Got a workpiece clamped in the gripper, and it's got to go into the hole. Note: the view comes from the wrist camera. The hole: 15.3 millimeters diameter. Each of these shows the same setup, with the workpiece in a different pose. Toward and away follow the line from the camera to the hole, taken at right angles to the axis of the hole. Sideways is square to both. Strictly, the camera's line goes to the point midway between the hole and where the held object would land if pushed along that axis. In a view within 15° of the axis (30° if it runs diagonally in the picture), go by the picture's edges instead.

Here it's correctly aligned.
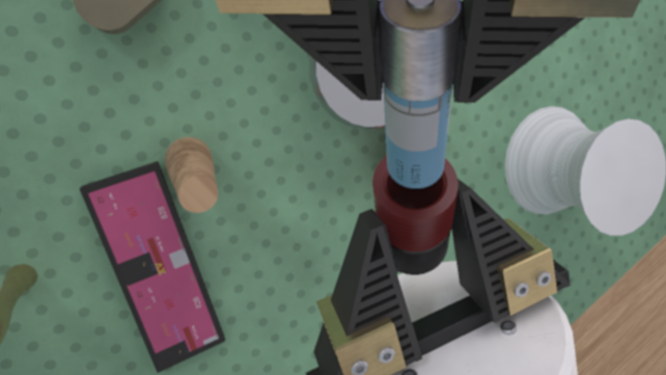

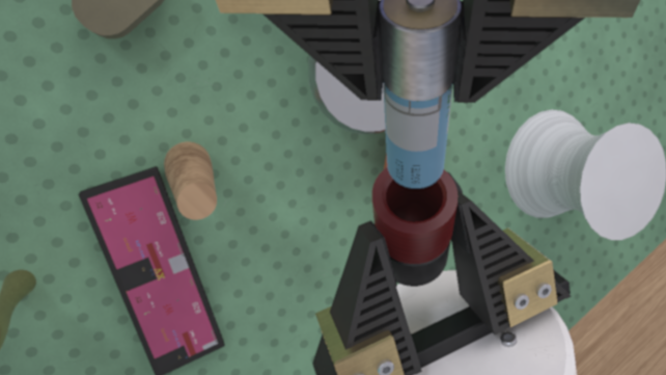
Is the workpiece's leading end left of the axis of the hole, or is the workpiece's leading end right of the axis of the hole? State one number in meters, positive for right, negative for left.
0.000
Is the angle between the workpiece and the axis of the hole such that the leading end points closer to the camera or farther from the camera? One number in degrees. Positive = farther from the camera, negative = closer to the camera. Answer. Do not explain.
0
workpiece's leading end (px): (415, 164)
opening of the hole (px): (414, 194)

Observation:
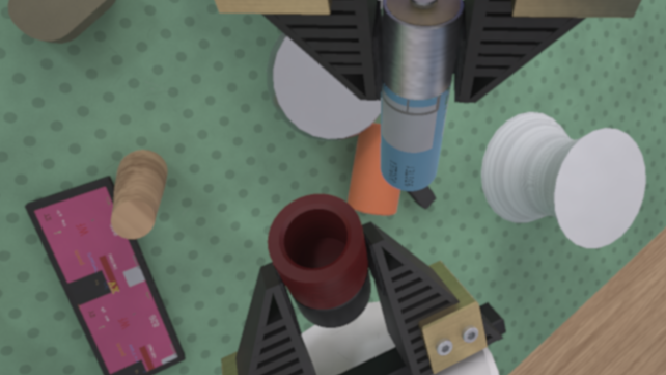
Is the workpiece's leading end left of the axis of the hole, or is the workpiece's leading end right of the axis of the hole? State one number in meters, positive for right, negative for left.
0.025
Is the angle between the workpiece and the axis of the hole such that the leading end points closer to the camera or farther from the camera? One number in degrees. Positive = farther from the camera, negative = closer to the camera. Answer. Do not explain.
-2
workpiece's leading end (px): (408, 167)
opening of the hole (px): (315, 235)

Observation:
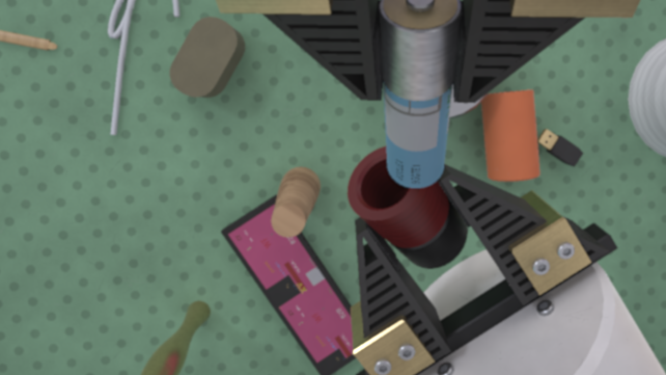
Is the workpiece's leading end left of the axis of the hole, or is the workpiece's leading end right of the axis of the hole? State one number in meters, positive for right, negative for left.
0.009
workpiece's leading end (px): (415, 164)
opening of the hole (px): (384, 181)

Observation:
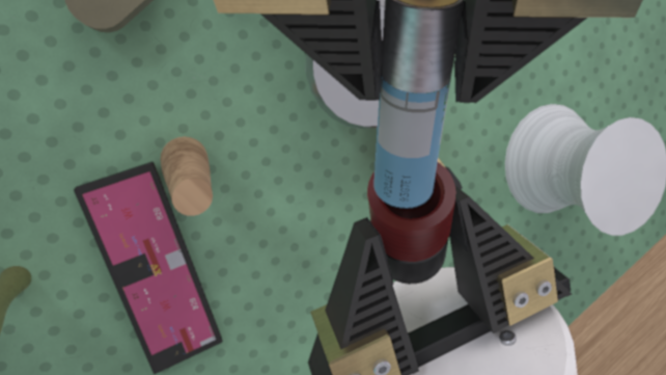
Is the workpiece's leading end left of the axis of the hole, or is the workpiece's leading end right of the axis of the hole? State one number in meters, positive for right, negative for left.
-0.002
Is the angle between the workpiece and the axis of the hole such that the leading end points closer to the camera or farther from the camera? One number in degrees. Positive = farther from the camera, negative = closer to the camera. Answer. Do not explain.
-14
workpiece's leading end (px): (403, 186)
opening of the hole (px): (411, 190)
